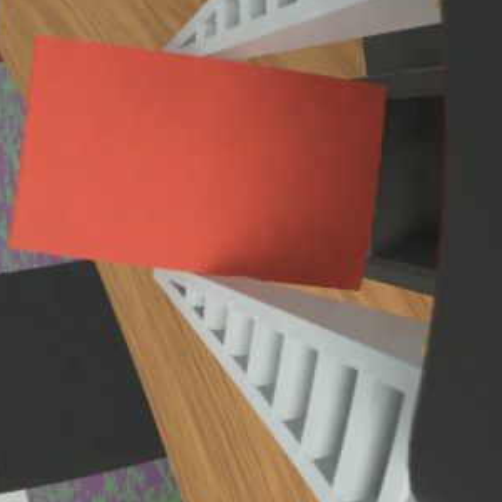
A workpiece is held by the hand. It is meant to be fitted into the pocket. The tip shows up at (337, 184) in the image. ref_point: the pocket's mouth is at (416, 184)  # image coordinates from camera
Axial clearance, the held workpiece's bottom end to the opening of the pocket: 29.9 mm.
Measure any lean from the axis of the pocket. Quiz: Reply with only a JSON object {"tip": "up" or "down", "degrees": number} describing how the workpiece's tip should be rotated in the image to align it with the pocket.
{"tip": "up", "degrees": 17}

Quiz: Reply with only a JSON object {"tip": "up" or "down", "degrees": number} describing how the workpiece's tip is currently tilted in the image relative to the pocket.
{"tip": "down", "degrees": 17}

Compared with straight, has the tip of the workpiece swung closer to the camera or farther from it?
closer

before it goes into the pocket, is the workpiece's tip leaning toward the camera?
yes
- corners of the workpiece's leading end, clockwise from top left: (313, 101), (385, 88), (360, 288), (292, 260)
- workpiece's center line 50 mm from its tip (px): (148, 159)
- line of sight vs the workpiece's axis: 64°
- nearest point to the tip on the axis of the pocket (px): (338, 204)
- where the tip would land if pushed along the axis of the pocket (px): (414, 165)
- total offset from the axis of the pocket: 5 mm
